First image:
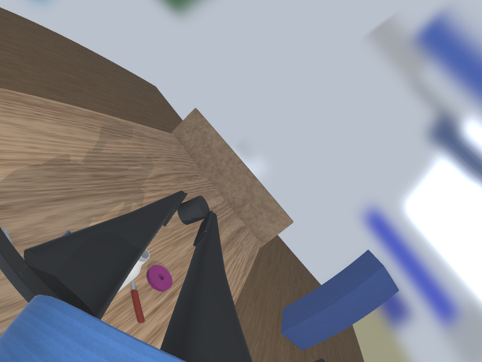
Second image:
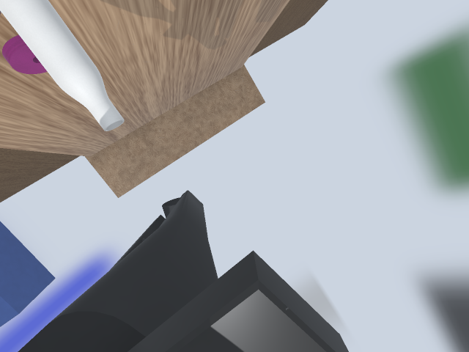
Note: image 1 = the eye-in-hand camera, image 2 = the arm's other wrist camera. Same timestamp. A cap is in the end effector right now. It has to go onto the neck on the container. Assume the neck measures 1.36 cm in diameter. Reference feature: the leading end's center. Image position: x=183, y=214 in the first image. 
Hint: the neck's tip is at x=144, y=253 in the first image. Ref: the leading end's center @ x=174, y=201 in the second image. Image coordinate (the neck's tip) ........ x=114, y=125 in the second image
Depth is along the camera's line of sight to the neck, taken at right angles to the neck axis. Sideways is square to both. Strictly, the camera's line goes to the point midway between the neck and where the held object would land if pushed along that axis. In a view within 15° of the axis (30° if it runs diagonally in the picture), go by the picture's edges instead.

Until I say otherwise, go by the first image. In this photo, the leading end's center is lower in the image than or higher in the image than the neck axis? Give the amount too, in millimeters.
higher, 0.8 mm
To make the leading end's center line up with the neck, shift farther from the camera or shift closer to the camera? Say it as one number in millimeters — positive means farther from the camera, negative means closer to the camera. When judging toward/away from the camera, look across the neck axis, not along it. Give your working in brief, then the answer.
The first image: leading end at x=183, y=214, neck at x=144, y=253
The second image: leading end at x=174, y=201, neck at x=114, y=125
Let g be the gap along the axis, d the offset away from the first image's camera, and s the offset downward in the first image
s ≈ -0.8 mm
In the first image it looks 45.7 mm out along the axis: 0.69 g + 0.73 d = 45.7
In the second image it looks 61.4 mm out along the axis: 0.97 g + 0.24 d + 0.07 s = 61.4
Solving: g = 62.5 mm, d = 3.5 mm
=> -3.5
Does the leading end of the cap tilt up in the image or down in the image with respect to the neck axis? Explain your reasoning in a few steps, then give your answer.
Leading end at x=183, y=214
10 mm back along its center line: x=193, y=210
If it were straight, that would be at x=191, y=207
The difference has a component of 4.0 px down in the image
At about 1.26 px/mm, that's 4.0 / 1.26 = 3.2 mm
Its tail end leans asin(3.2 / 10) = 19° that way, so its leading end points up in the image
=> up
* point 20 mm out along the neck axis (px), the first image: x=154, y=243
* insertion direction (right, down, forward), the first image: [-0.74, 0.65, 0.18]
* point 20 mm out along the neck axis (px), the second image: x=134, y=152
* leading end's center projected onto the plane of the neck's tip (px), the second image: x=118, y=125
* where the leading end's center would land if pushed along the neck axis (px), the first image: x=145, y=250
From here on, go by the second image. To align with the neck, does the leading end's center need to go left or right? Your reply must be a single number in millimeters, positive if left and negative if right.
1.8
